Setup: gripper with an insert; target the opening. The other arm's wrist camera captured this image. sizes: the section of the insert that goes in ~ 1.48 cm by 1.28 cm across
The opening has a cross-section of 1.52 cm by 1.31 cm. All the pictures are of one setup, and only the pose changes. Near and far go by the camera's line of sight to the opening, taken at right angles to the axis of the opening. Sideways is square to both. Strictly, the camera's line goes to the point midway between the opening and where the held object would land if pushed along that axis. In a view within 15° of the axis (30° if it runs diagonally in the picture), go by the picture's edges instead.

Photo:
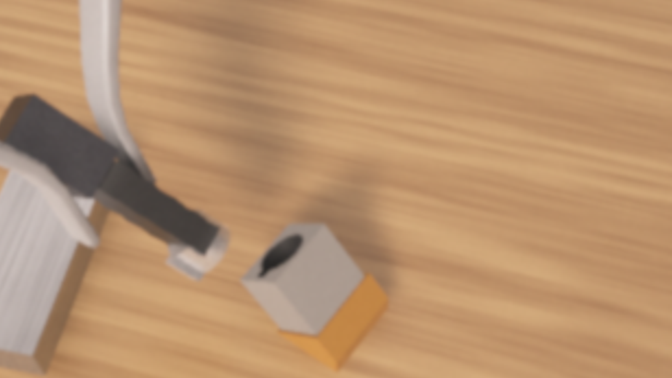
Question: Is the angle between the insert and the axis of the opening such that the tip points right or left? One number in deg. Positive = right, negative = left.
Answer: 15
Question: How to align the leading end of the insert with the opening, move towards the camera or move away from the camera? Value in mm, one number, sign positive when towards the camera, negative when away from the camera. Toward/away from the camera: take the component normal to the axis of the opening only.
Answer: -4
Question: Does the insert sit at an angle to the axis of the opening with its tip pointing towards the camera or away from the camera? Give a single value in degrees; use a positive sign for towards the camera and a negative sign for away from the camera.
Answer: -6

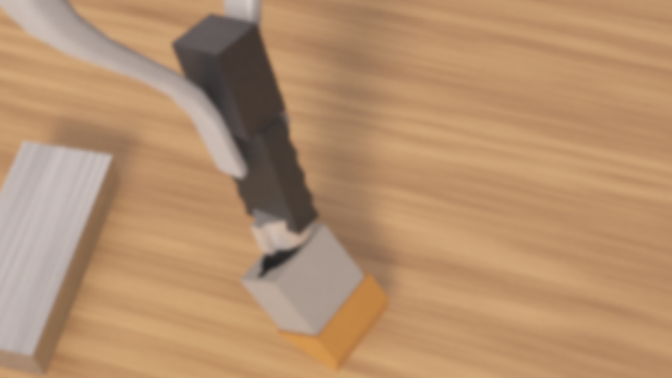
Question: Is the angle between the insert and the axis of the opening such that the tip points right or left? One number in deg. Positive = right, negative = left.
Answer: -14
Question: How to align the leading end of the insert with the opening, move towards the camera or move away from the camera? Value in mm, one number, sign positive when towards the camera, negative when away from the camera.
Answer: -2
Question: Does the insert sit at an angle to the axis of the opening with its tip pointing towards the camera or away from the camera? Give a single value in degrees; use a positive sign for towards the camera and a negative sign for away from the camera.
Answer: -17
